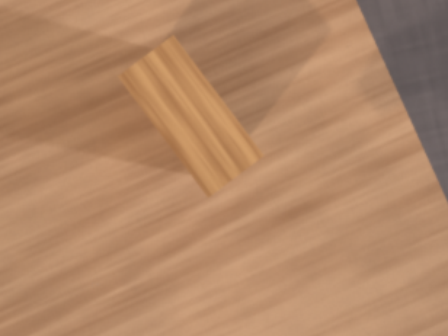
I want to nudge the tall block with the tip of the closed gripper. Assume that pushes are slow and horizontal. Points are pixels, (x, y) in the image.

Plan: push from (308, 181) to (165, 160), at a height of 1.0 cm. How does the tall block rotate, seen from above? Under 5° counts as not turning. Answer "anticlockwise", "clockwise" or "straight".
clockwise
